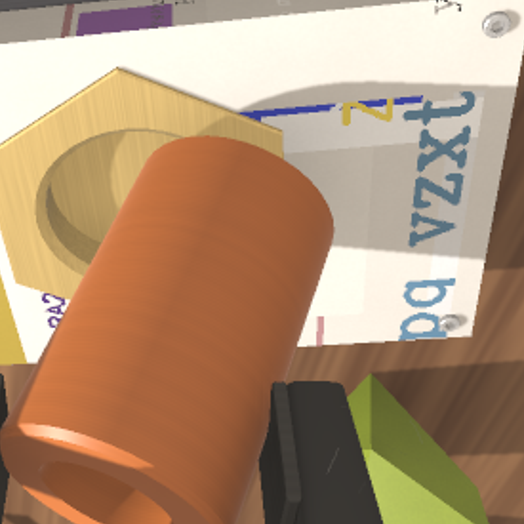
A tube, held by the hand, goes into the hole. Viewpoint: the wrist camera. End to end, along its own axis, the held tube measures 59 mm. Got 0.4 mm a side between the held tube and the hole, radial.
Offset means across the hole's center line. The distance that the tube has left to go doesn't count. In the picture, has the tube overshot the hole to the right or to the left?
It has overshot to the right.
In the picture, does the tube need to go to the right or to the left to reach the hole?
It needs to go to the left.
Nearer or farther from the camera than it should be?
nearer
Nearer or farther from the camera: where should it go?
farther
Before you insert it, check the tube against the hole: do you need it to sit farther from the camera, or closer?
Farther
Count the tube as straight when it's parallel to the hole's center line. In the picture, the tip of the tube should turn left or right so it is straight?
left
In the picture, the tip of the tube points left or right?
right
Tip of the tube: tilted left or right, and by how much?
Right by 22°
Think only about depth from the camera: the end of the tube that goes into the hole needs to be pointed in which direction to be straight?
Away from the camera
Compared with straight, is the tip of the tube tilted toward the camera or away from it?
The tip is tilted 11° toward the camera.
